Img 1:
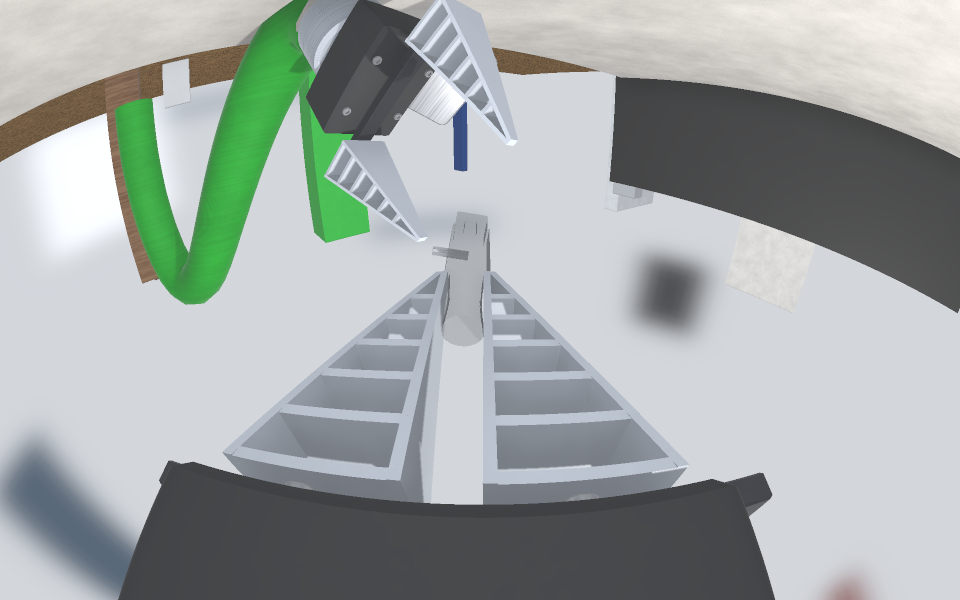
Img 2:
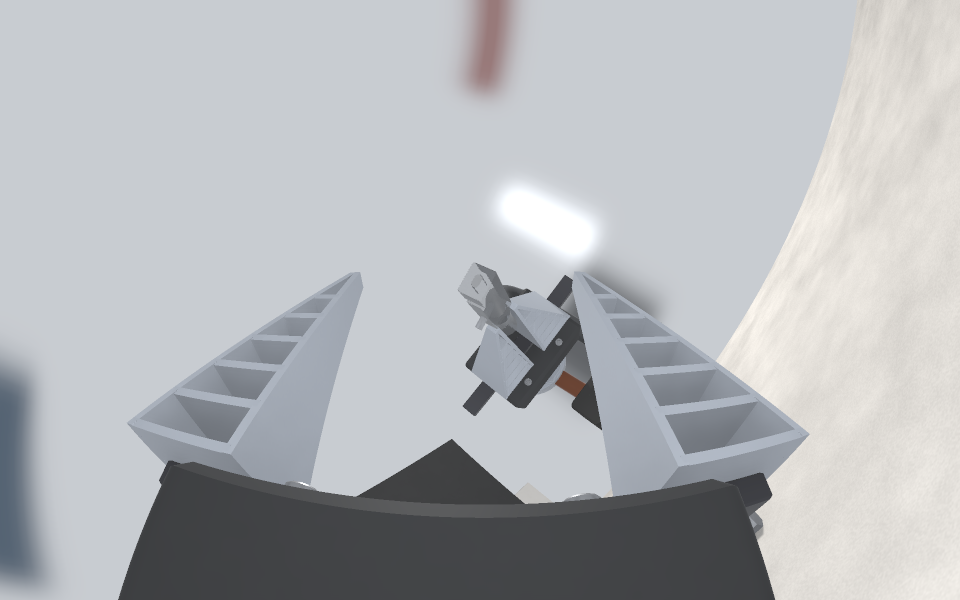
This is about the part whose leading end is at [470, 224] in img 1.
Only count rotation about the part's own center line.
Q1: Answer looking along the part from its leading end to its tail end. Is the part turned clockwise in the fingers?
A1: No
